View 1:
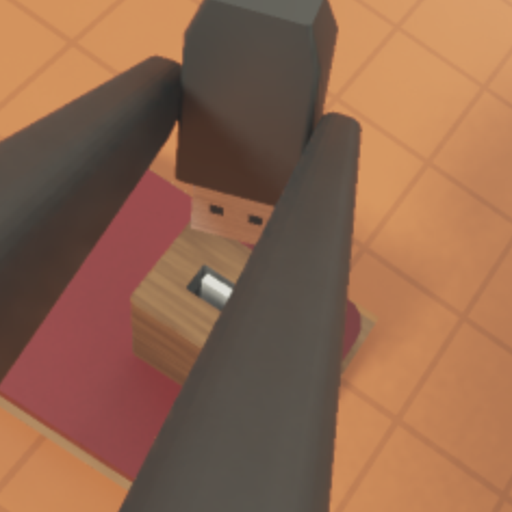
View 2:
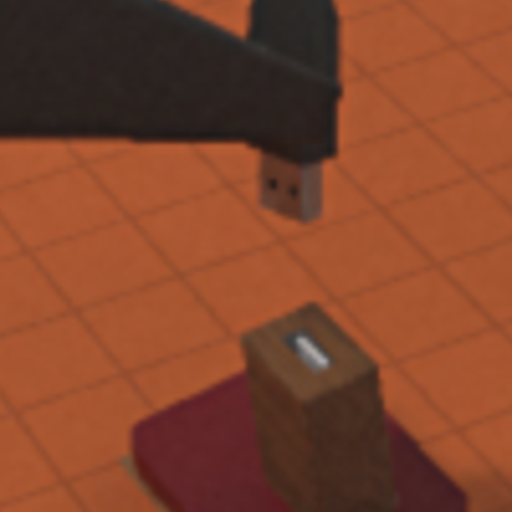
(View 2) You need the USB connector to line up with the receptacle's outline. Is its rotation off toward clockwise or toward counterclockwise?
It's off toward counterclockwise.

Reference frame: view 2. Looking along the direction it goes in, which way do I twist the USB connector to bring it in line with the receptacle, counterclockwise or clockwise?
Twist it 16° clockwise.

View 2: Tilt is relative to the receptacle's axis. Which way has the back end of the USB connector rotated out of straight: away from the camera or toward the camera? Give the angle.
Away from the camera, 16°

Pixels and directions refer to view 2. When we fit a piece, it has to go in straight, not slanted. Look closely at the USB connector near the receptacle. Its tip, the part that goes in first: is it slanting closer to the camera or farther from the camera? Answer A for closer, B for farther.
A

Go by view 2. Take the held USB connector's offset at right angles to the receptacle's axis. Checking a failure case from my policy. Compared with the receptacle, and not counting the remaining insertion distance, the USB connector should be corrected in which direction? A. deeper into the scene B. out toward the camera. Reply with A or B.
B

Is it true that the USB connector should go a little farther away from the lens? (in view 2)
No

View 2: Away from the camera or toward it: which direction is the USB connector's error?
Away from the camera.

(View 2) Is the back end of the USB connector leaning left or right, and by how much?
Right, 9°

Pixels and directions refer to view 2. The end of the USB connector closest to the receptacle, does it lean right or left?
It leans left.
